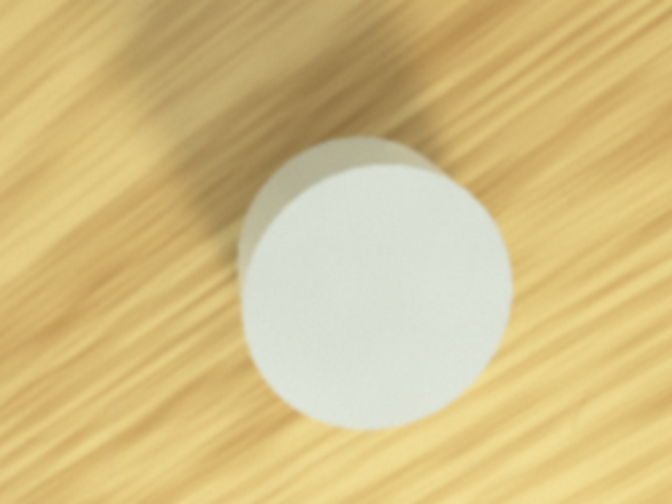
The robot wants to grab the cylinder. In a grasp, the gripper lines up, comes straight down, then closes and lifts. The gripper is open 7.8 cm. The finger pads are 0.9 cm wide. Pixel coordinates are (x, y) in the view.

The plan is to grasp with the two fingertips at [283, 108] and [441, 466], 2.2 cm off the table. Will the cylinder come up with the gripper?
Yes
